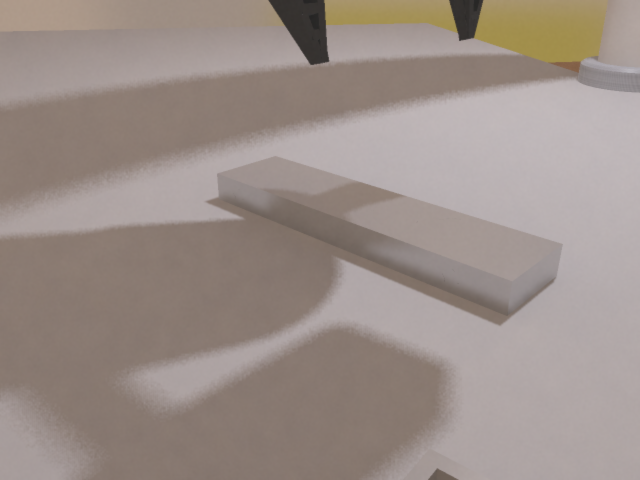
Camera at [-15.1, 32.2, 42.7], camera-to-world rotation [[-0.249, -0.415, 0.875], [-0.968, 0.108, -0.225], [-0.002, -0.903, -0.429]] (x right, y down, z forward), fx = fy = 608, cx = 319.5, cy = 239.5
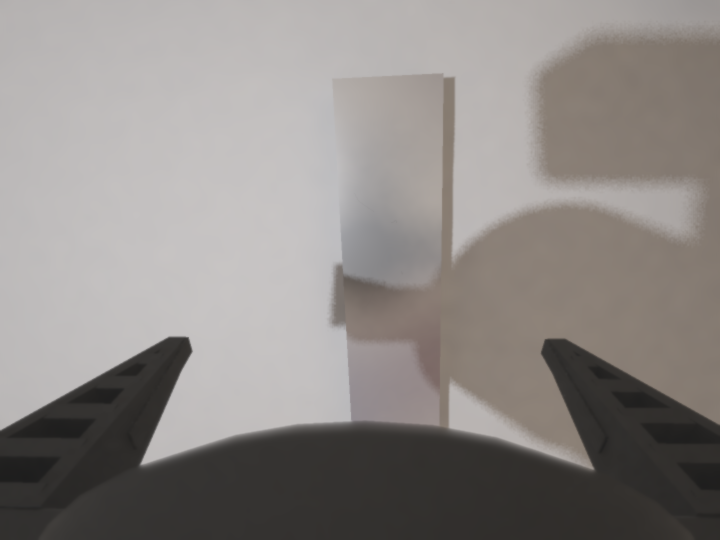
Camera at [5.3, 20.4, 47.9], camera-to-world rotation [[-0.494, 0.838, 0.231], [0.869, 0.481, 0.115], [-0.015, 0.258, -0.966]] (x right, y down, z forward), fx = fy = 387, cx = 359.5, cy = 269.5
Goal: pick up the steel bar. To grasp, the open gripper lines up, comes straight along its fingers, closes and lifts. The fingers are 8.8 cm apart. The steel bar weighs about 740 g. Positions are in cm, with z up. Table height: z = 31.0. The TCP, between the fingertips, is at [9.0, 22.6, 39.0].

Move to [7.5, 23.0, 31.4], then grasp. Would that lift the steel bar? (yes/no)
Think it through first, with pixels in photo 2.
Open fingertips: [291, 243] and [494, 243]
Their height above the table: 0.4 cm
Way in: clear.
The fingers overlap it by 1.1 cm from their tips.
Width at the pads: 4.0 cm
Once gripped, the pads press on it head-on.
Weight: about 740 g
Center of mass: [391, 284]
The pads can hold that.
Answer: yes

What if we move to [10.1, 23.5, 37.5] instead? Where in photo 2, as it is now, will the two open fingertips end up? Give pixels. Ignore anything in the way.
[229, 363] and [524, 365]
